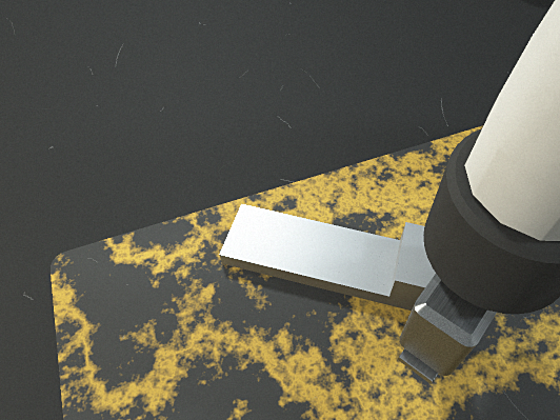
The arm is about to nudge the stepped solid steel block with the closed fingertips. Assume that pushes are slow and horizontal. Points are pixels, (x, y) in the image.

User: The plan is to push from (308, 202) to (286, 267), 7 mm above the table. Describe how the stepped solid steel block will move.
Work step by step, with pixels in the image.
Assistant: In the image, it goes mostly down.
The center of mass is at (354, 258).
The push's line passes left of the center of mass.
Pushing down, left of the center of mass, turns it counterclockwise.
Answer: It slides, and turns counterclockwise by about 35° (seen from above).
